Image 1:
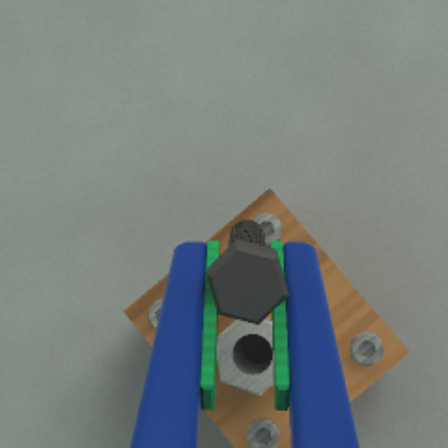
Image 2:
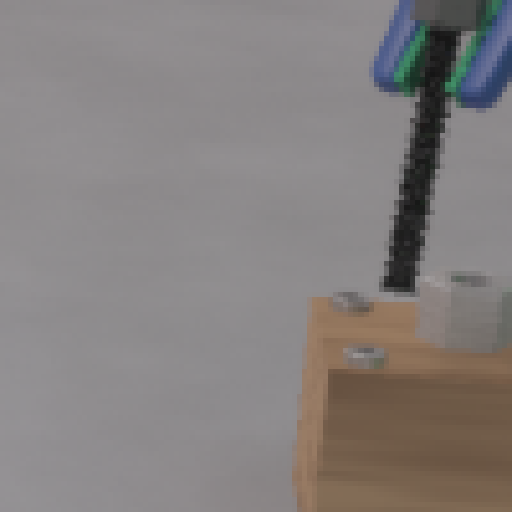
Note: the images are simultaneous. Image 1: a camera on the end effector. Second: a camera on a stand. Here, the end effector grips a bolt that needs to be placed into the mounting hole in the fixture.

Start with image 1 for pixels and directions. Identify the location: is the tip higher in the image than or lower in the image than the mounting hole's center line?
higher
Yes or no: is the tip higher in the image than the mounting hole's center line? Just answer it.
yes
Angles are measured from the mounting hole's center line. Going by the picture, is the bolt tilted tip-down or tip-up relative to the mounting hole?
tip-up
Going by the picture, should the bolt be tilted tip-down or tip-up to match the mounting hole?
tip-down
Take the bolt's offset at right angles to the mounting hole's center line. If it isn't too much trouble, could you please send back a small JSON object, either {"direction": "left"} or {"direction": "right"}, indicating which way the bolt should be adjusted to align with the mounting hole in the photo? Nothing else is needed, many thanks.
{"direction": "right"}
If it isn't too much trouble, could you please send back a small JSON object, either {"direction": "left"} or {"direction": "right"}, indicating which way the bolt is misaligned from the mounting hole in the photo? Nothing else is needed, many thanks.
{"direction": "left"}
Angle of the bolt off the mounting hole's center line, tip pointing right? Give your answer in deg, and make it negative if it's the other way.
-2.9
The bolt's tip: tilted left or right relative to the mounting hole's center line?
left
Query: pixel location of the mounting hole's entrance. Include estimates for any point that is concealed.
(252, 354)
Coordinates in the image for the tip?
(247, 235)
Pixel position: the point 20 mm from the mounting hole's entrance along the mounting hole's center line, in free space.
(246, 362)
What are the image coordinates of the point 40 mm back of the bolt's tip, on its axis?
(247, 281)
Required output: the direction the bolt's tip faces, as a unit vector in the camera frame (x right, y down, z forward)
[0.02, -0.14, 0.99]
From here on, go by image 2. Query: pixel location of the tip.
(397, 292)
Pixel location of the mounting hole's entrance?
(471, 279)
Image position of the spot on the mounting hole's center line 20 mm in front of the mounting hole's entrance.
(487, 144)
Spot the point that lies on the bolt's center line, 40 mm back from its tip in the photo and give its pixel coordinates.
(450, 8)
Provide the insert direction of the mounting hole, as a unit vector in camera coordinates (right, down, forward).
[-0.07, 0.93, 0.35]
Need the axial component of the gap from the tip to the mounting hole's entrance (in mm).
1.6 mm
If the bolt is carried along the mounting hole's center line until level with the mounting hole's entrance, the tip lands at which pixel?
(396, 303)
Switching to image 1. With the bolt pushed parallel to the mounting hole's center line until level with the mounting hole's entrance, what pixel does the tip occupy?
(247, 236)
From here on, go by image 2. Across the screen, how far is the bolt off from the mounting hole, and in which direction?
10.2 mm to the left
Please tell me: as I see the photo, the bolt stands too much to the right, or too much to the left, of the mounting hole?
Too much to the left
